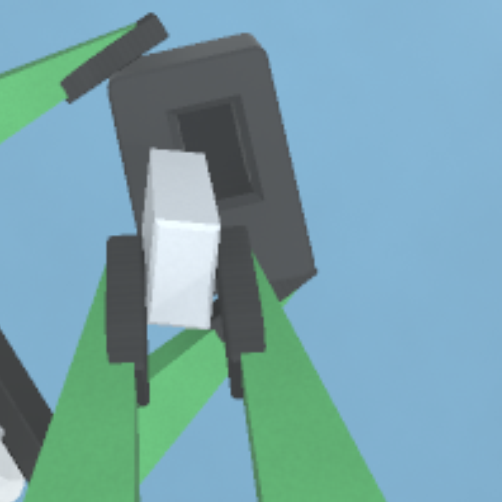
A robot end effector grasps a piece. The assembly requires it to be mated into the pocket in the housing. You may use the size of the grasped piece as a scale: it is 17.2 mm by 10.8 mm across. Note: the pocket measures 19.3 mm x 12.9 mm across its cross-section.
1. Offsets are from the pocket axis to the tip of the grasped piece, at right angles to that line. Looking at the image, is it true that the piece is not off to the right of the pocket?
Yes
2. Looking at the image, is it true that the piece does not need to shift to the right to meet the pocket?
No
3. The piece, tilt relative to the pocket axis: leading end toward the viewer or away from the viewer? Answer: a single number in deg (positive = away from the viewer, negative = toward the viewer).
-5.0
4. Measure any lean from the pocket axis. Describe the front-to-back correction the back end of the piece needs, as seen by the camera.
Leaning toward the camera
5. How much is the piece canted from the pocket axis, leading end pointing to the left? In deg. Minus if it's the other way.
0.4
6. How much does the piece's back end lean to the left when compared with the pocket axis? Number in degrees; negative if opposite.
-0.4
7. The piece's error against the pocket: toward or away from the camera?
Away
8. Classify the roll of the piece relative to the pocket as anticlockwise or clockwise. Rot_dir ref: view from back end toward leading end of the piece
clockwise
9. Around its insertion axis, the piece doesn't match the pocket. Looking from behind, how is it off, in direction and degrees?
Clockwise by 18.4°
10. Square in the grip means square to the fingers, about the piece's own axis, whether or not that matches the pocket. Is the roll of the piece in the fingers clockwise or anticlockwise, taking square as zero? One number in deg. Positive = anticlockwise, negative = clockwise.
-10.5
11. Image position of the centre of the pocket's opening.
(214, 155)
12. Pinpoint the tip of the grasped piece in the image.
(172, 192)
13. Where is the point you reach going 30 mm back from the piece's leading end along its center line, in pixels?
(181, 265)
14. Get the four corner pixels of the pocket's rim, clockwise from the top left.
(175, 117), (234, 104), (254, 194), (195, 208)
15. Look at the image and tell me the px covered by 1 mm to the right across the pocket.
4.7
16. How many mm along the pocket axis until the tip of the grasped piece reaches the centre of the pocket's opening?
11.0 mm
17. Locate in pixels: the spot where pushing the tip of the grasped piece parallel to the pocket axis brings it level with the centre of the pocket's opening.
(171, 175)
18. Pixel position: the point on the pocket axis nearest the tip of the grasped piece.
(218, 171)
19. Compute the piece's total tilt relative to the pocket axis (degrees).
5.0°
